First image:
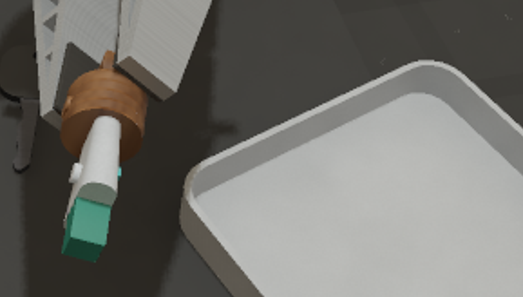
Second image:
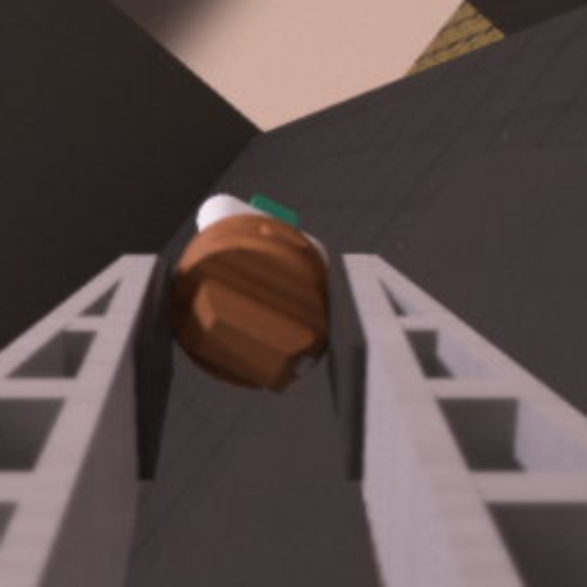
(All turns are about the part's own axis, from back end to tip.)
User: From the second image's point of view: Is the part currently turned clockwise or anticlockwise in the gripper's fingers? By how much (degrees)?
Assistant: 27° clockwise

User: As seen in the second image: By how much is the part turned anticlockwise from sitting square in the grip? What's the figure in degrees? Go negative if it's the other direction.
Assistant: -27

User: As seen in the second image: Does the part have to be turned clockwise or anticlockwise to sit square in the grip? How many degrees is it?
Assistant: 27° anticlockwise

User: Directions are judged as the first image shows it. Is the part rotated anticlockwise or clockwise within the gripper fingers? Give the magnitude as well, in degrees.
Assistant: 27° anticlockwise
